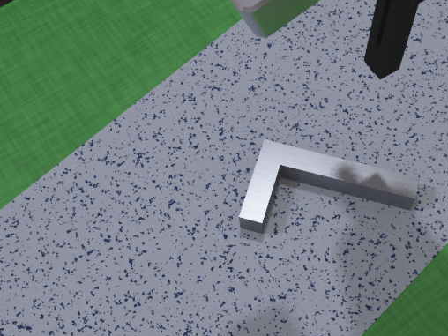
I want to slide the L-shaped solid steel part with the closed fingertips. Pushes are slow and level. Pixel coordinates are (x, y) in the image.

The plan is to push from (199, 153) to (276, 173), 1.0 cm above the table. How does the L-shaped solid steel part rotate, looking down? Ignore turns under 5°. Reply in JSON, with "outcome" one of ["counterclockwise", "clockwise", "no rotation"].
{"outcome": "no rotation"}
